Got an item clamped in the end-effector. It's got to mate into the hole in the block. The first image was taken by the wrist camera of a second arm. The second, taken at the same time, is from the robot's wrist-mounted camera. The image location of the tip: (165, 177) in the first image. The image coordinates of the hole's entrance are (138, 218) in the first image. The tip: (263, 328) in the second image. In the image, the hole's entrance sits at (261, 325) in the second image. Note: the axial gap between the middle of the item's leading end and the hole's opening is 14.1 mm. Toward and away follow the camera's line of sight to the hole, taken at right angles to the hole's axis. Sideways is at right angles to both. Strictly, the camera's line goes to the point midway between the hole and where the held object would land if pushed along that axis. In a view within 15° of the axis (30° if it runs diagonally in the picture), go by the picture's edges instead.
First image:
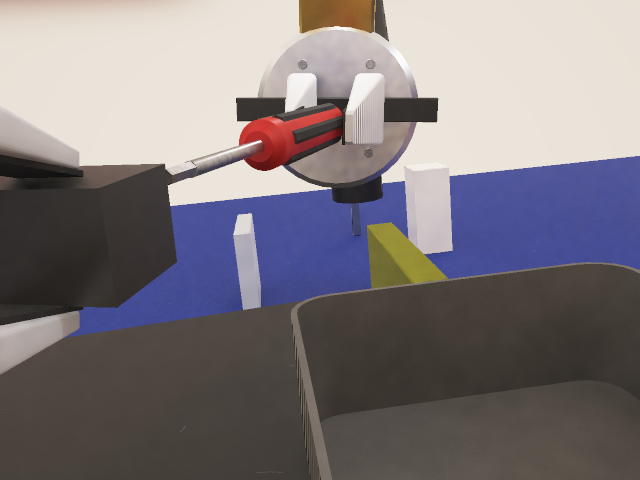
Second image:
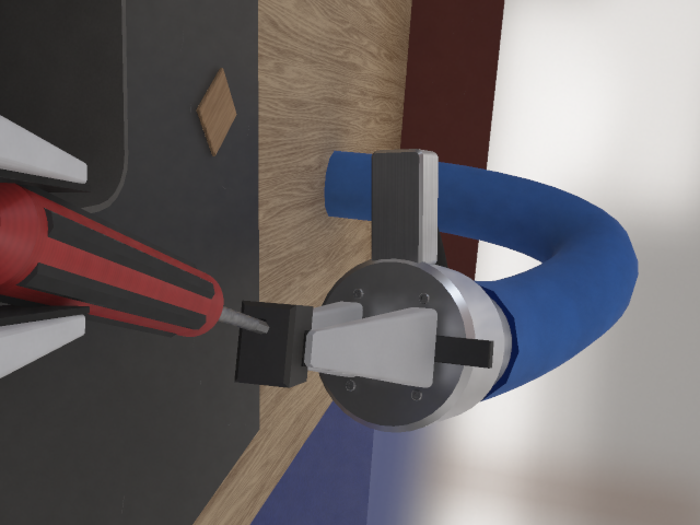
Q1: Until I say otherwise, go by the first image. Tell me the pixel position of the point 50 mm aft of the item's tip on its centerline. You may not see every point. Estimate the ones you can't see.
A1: (259, 146)
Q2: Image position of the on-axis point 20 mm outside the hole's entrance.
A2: (181, 196)
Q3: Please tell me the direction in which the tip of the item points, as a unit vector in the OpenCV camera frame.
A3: [-0.30, 0.27, -0.91]
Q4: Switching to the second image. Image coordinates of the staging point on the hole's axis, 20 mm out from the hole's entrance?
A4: (239, 325)
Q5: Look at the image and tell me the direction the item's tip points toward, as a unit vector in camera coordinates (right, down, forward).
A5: [0.18, 0.20, 0.96]
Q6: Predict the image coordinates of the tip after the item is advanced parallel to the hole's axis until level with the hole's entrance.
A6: (277, 327)
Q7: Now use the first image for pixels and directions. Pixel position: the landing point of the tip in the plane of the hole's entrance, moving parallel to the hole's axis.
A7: (133, 191)
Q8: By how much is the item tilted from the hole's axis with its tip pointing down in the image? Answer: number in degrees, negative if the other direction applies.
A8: -3
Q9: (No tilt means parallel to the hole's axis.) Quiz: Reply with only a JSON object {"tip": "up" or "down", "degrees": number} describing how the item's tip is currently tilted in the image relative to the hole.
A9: {"tip": "up", "degrees": 3}
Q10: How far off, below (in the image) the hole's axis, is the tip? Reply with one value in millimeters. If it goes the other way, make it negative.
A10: -5.0
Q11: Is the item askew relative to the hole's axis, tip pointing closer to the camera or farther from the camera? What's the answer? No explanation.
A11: Farther
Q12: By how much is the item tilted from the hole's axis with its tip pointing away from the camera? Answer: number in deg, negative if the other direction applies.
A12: 6
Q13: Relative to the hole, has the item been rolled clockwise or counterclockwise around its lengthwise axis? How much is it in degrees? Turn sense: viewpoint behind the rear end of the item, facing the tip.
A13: Counterclockwise, 13°
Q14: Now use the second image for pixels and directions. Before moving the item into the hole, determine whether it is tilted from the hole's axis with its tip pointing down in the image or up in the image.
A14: Down
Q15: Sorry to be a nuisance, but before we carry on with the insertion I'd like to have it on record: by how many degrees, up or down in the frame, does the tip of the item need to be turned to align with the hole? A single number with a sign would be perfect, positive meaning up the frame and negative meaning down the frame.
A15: +7°
